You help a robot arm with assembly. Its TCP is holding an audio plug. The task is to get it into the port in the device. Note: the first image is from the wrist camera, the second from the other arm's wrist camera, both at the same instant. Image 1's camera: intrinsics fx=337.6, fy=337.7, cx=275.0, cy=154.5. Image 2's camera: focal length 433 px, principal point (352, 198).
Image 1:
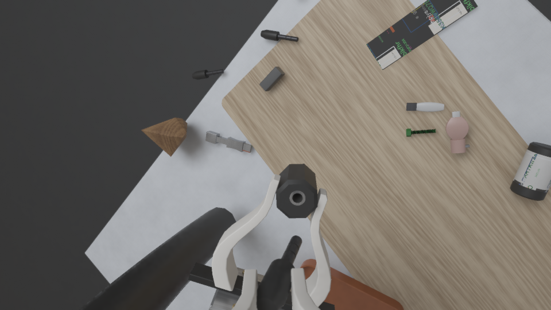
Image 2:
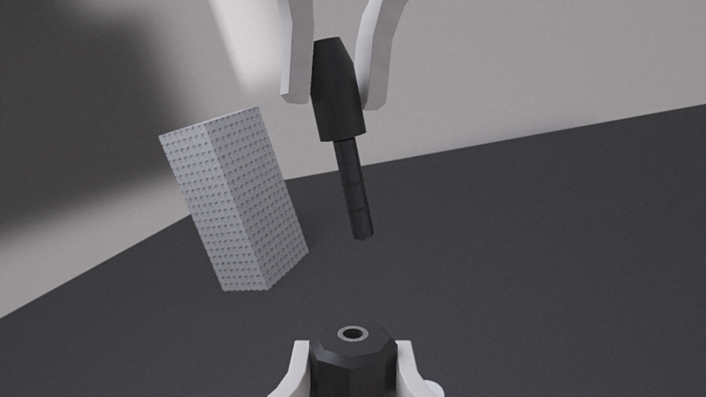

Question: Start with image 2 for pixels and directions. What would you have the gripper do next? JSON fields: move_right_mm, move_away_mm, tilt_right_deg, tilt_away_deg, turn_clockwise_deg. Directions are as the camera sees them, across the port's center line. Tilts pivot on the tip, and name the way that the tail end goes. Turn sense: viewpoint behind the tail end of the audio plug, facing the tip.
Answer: {"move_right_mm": -3.2, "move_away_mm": 9.7, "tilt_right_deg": 11, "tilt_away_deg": 4, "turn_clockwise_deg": 0}
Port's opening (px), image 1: (297, 198)
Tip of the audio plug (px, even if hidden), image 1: (296, 239)
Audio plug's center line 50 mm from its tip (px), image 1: (269, 298)
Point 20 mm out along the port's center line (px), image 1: (297, 210)
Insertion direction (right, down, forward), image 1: [0.07, -0.25, 0.97]
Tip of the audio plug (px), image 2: (363, 237)
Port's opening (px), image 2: (352, 333)
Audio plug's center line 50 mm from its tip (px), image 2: (328, 60)
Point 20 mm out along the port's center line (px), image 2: (353, 276)
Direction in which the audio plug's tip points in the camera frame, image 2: [0.19, 0.94, 0.26]
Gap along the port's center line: 35.8 mm
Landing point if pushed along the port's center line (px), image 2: (363, 349)
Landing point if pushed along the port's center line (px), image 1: (297, 212)
